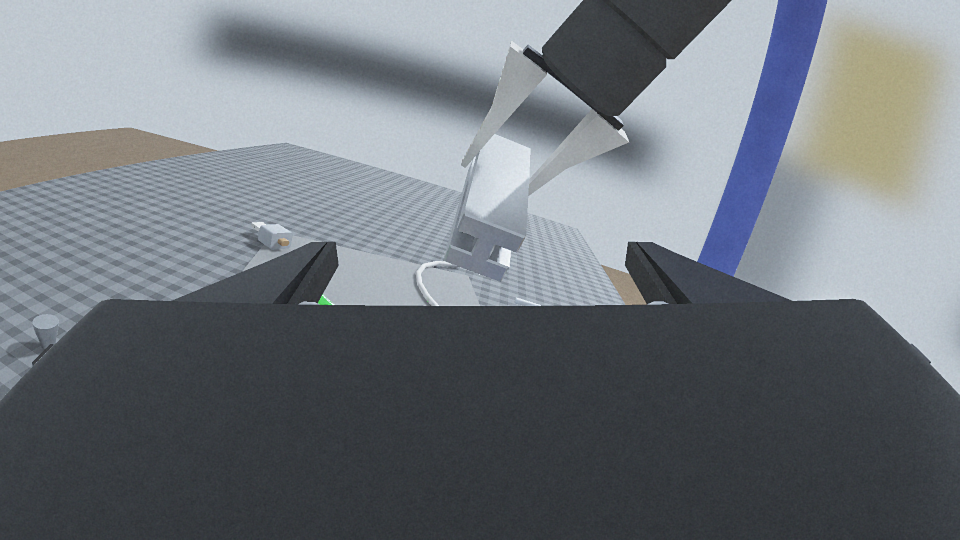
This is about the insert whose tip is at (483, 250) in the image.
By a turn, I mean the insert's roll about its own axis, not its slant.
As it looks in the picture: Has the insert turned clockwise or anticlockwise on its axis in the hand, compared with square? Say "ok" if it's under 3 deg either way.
Anticlockwise
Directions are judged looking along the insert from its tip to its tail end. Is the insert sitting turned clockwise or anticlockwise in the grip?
Anticlockwise
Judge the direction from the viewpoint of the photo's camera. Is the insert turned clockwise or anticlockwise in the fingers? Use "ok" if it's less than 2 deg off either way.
Anticlockwise
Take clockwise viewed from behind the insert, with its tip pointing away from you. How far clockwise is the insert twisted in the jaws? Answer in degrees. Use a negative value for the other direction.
+15
